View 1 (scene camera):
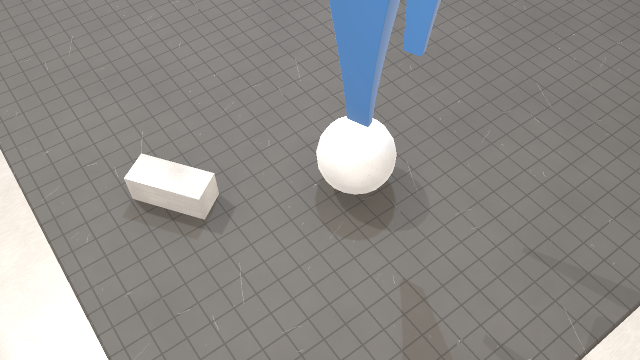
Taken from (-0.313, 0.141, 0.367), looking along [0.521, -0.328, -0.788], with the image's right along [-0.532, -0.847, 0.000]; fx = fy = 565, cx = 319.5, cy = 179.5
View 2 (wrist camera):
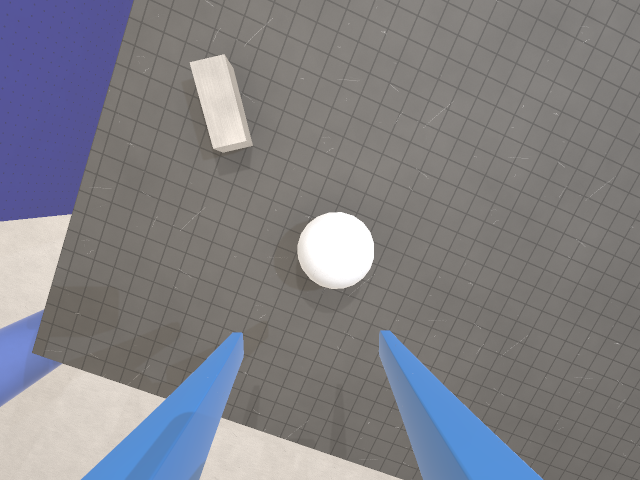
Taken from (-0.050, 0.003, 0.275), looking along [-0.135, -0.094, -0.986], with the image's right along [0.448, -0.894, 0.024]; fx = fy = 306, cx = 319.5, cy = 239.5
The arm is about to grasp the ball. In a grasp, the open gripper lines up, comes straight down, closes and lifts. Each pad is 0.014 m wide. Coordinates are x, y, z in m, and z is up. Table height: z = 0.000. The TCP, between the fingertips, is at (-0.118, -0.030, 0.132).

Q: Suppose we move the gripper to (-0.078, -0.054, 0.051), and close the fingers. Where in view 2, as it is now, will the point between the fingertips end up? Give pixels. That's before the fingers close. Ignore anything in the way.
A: (363, 257)

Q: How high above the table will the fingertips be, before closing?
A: 0.051 m

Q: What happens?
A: A finger hits the ball on the way in.

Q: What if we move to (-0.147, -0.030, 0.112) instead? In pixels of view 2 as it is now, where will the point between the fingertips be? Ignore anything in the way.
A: (289, 366)

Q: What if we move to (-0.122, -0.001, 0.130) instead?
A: (255, 324)
